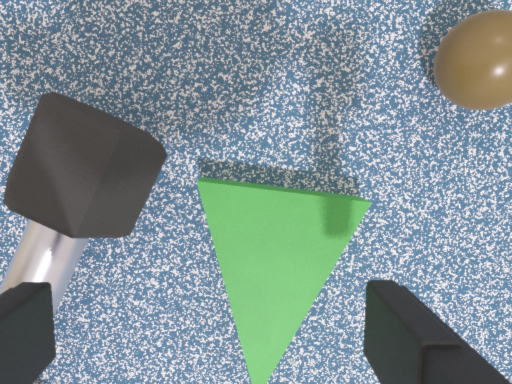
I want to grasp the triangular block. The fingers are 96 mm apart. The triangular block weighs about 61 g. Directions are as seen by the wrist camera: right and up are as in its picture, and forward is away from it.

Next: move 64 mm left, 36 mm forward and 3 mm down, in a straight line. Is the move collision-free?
Yes.

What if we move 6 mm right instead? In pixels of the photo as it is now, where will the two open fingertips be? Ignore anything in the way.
(75, 320) and (384, 318)

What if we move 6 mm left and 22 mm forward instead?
(69, 300) and (330, 298)

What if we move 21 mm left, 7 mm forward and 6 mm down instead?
(0, 333) and (295, 330)
